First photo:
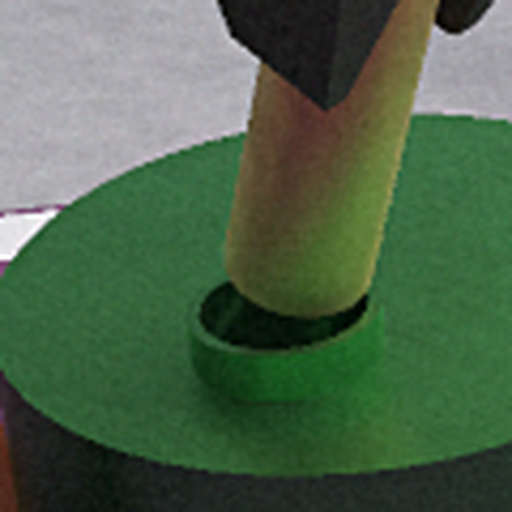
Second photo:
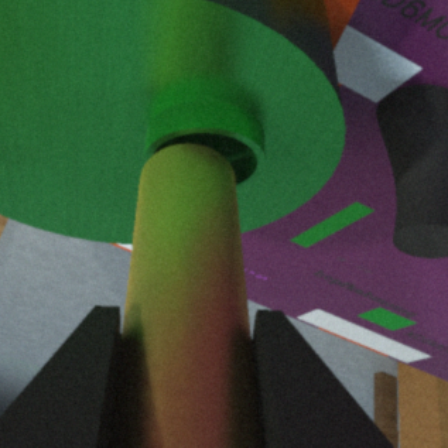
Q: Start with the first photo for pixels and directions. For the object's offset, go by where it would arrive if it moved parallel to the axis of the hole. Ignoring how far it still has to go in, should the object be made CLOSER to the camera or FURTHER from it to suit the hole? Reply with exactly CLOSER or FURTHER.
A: CLOSER
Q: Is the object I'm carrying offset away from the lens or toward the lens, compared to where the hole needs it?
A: It's offset away from the lens.
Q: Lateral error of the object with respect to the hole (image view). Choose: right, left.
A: Right
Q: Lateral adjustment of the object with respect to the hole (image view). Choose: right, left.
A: Left
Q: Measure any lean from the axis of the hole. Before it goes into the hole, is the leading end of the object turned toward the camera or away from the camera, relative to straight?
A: away
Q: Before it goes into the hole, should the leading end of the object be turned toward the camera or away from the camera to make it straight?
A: toward
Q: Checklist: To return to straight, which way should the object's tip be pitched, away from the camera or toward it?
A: The tip should be pitched 16° toward the camera.
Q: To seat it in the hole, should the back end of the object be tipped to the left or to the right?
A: left
